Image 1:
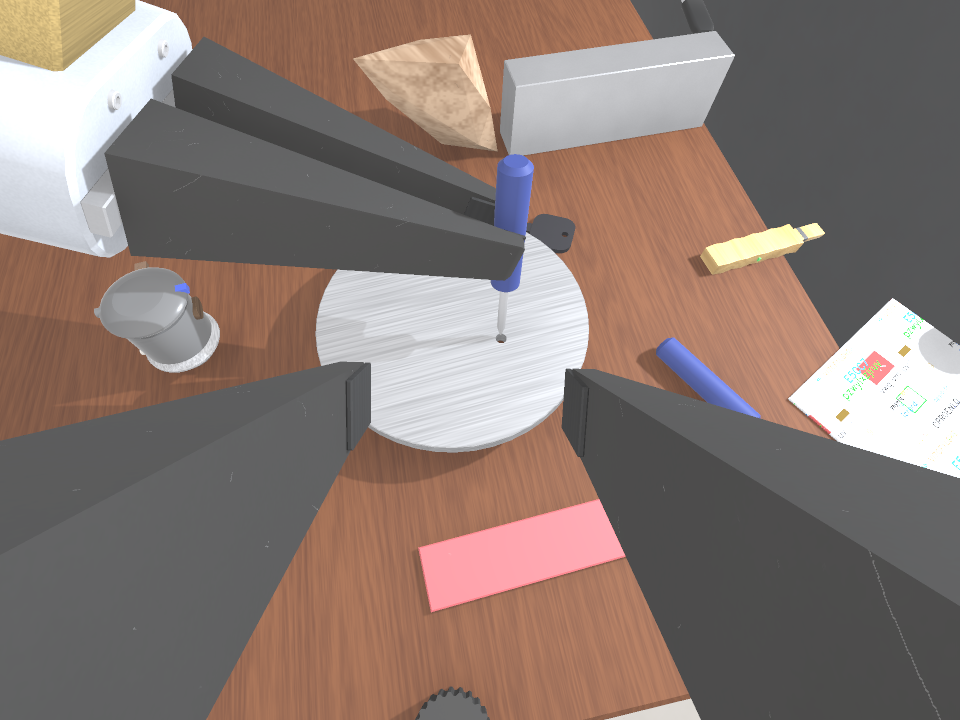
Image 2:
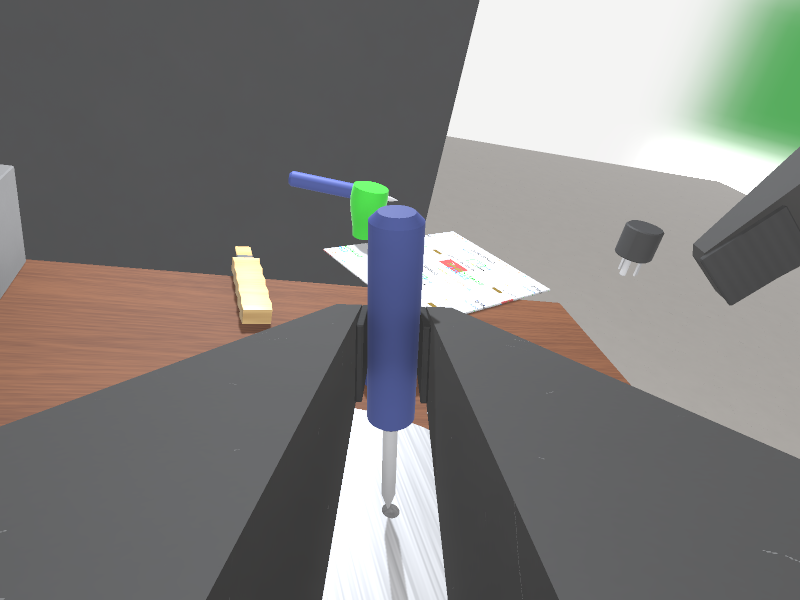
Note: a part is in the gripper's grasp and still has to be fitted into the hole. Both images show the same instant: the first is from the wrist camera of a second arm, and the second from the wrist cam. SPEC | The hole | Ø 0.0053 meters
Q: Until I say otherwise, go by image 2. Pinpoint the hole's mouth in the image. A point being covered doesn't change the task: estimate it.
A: (390, 510)
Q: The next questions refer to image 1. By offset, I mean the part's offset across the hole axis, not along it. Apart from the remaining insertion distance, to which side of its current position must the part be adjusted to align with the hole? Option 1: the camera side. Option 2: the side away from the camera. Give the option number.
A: 1
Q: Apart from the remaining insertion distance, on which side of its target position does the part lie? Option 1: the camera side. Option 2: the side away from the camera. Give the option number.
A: 2
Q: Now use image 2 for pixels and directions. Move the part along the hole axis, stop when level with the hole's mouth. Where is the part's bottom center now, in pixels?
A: (386, 511)
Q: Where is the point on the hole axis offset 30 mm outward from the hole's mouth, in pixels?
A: (412, 434)
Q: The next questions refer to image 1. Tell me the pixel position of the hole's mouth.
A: (501, 338)
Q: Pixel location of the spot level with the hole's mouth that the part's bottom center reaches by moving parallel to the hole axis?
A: (500, 336)
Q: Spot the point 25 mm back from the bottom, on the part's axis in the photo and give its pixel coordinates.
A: (503, 297)
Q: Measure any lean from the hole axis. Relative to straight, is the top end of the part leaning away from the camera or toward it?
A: It leans 10 degrees away from the camera.
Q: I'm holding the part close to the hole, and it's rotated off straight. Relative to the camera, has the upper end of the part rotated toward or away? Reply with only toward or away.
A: away
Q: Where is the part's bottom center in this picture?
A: (500, 334)
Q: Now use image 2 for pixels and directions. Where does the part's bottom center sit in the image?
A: (388, 507)
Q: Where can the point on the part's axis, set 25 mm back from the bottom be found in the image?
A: (389, 442)
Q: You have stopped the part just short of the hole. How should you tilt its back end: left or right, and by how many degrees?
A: Right, 10°
